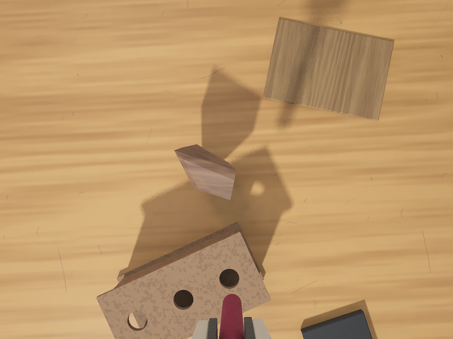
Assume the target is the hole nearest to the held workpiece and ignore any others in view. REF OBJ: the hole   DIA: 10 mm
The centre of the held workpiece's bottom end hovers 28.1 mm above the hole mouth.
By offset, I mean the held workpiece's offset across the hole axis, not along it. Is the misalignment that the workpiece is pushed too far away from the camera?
Yes
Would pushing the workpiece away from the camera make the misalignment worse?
Yes
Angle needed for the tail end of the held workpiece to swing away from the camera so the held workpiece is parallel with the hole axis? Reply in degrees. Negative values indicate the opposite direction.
6
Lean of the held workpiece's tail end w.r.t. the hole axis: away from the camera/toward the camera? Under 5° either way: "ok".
toward
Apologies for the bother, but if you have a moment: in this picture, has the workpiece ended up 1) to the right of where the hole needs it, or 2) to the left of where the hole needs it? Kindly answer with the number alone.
1
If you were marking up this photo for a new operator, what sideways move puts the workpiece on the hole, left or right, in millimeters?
Left, 0.8 mm
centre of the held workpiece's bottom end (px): (232, 303)
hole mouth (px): (229, 278)
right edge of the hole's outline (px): (239, 278)
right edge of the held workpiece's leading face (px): (241, 303)
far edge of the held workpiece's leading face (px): (232, 313)
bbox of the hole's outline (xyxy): [219, 268, 239, 288]
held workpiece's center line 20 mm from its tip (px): (231, 318)
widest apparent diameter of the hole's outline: 20 px
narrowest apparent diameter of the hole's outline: 20 px
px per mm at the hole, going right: 2.0
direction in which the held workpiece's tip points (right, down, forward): [0.02, 0.11, 0.99]
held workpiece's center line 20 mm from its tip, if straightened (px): (233, 324)
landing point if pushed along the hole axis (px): (231, 282)
